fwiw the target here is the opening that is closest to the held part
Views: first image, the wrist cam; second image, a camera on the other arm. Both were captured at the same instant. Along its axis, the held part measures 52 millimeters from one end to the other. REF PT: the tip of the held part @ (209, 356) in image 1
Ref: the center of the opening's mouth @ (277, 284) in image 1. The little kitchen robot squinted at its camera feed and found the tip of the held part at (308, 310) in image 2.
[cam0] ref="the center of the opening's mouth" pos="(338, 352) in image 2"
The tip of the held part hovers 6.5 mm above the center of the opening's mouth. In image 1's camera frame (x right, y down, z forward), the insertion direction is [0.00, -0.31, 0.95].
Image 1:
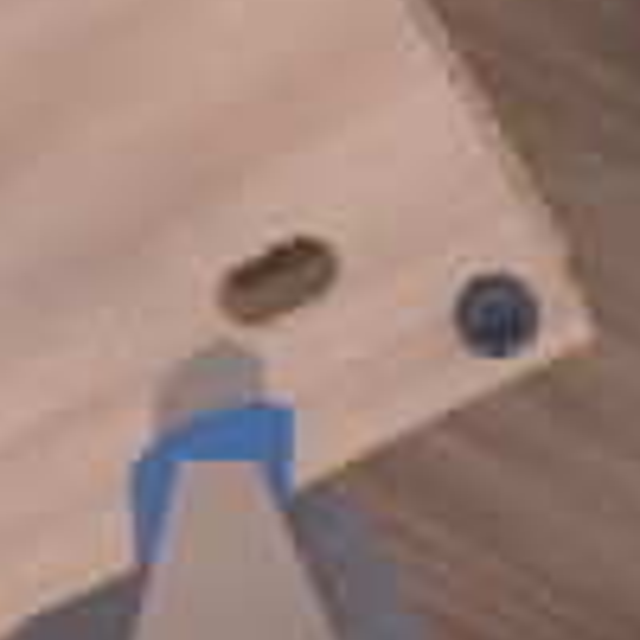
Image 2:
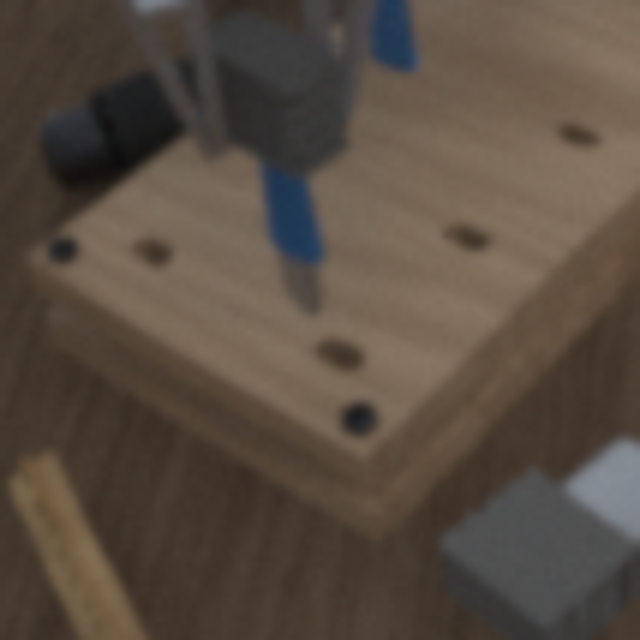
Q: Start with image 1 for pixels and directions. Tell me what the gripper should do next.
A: Twist the held part 3 degrees anticlockwise, as seen from its rear end. Move the held part 5.2 mm to the right and 2.4 mm nearer to the camera. Then push it straight in.

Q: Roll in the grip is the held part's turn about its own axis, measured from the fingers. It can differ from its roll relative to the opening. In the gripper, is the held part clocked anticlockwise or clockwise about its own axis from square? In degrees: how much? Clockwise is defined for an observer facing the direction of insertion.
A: 30 degrees anticlockwise
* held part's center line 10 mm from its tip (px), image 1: (210, 421)
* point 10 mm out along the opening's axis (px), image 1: (282, 343)
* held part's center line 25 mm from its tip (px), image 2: (287, 193)
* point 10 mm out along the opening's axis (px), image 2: (330, 309)
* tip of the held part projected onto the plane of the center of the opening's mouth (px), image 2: (313, 338)
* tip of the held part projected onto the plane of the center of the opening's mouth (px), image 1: (208, 317)

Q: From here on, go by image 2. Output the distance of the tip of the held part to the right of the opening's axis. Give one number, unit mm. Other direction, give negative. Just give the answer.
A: -3.6

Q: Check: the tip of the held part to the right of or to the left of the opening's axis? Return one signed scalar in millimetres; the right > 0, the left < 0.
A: -3.6

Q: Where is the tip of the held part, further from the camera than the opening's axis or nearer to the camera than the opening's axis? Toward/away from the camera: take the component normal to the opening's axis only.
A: further

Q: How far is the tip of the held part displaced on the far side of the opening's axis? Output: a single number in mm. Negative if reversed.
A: +4.4

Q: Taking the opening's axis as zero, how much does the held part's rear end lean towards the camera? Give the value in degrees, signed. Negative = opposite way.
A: 0
